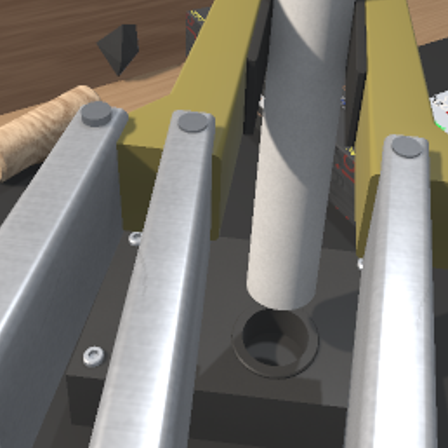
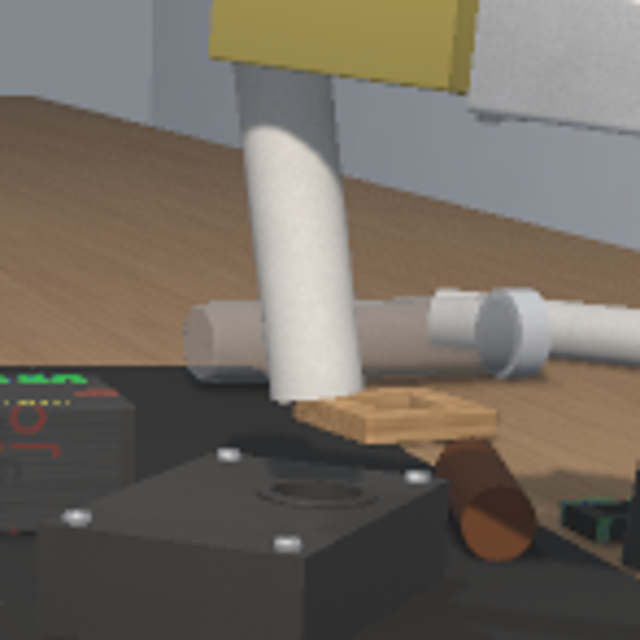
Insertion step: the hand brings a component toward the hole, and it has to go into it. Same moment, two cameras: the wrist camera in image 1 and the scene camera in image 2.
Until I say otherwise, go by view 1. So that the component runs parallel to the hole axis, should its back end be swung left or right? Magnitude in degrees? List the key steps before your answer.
Leading end at (281, 285)
50 mm back along its center line: (300, 115)
If it were straight, that would be at (298, 133)
The difference has a component of 0.9 px right
At about 4.19 px/mm, that's 0.9 / 4.19 = 0.2 mm
Its back end leans asin(0.2 / 50) = 0° that way
Final answer: 0°
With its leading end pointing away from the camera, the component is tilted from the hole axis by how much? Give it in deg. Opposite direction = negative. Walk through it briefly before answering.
If it were straight, the component would be seen about 42° from end-on
It's seen about 51° from end-on
Its back end leans 51 - 42 = 9° away from the camera, so its leading end points towards the camera
Final answer: -9
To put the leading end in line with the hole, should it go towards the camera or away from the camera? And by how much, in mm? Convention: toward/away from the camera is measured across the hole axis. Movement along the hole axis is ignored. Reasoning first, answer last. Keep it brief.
View 1: leading end at (281, 285), hole at (275, 335)
View 2: leading end at (317, 394), hole at (317, 490)
Let g be the gap along the axis, d the offset away from view 1's camera, and s the offset to the right in view 1
s ≈ 0.0 mm
In view 1 it looks 12.3 mm out along the axis: 0.61 g + 0.79 d = 12.3
In view 2 it looks 18.7 mm out along the axis: 0.98 g + 0.07 d + 0.18 s = 18.7
Solving: g = 19.0 mm, d = 0.9 mm
Final answer: towards, 0.9 mm
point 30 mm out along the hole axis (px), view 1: (284, 258)
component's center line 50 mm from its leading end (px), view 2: (289, 133)
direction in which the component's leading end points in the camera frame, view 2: [0.11, 0.95, 0.29]
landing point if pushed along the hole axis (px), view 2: (313, 489)
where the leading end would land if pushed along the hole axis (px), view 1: (275, 333)
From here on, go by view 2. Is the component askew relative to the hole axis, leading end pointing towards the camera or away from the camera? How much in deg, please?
towards, 4°
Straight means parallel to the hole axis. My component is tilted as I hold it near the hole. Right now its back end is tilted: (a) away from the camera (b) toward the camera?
a
